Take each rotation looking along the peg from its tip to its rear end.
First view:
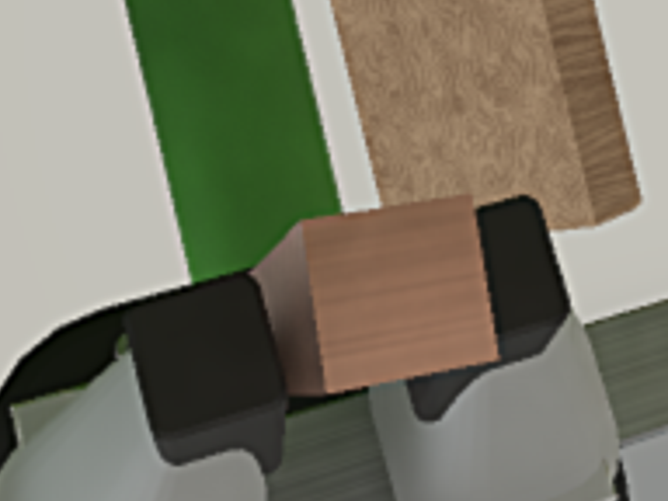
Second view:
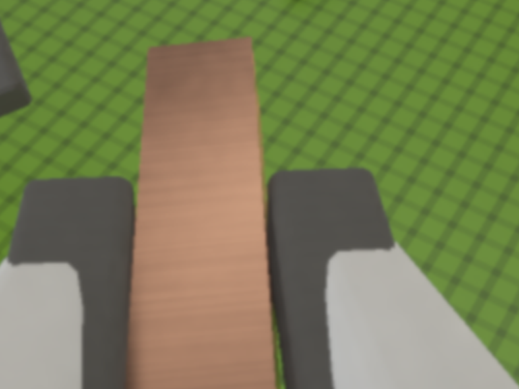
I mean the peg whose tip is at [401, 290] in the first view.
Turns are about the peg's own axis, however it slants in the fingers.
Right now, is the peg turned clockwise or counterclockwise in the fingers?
clockwise
